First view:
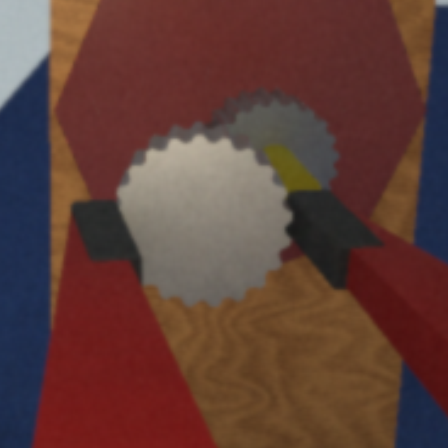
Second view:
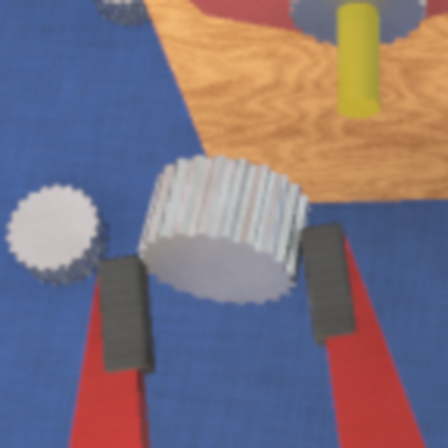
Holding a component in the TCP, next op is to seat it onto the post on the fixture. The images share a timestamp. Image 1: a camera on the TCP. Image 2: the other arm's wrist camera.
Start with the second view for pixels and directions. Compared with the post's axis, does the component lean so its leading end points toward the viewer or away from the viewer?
Away

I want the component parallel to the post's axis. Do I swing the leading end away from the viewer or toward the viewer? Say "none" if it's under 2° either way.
Toward

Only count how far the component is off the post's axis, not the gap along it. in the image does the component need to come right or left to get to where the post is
right

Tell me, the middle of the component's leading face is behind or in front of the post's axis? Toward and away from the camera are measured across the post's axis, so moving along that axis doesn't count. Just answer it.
In front

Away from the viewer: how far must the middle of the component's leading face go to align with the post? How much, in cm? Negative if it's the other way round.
0.26

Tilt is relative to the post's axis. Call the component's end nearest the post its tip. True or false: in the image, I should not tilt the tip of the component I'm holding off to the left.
False
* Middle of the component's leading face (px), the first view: [199, 200]
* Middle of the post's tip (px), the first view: [300, 194]
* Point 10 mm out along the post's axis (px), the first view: [314, 212]
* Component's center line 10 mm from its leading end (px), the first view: [200, 215]
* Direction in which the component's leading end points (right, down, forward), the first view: [0.19, -0.13, 0.97]
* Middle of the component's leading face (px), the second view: [233, 195]
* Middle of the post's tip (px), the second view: [358, 108]
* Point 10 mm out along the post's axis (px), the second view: [359, 157]
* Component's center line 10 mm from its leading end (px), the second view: [222, 247]
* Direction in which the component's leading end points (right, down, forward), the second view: [0.13, -0.83, 0.55]
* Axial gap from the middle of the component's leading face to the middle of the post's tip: 1.87 cm
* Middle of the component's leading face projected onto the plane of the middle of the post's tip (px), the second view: [238, 99]
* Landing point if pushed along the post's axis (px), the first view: [184, 168]

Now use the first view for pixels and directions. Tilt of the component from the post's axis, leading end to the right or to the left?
Right

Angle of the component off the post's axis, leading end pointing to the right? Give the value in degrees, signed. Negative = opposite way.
8.1
